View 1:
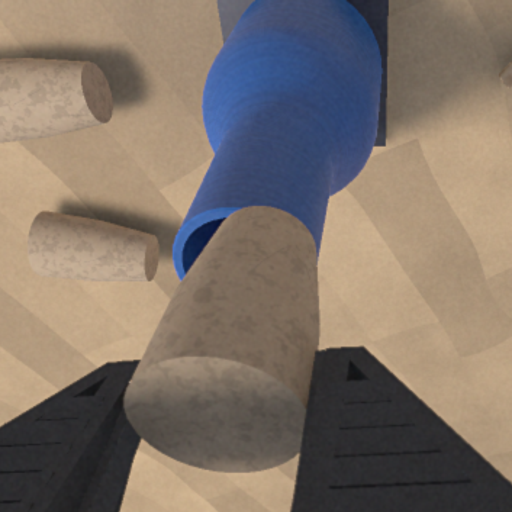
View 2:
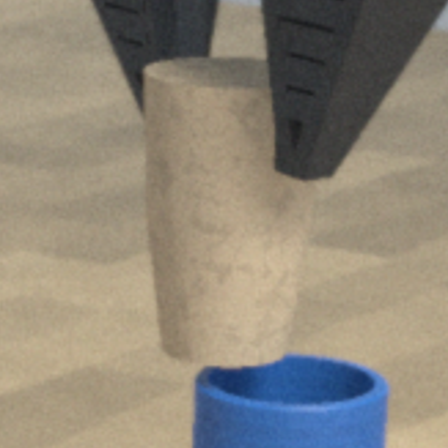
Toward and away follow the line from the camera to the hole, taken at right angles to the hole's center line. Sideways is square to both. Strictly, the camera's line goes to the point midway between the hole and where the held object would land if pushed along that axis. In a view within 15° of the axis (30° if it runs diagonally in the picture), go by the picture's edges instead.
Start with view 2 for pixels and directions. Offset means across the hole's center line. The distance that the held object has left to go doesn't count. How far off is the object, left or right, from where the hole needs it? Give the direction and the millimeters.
9 mm left
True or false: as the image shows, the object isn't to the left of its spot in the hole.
False
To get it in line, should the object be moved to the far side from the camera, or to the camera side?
To the camera side, 2 mm.
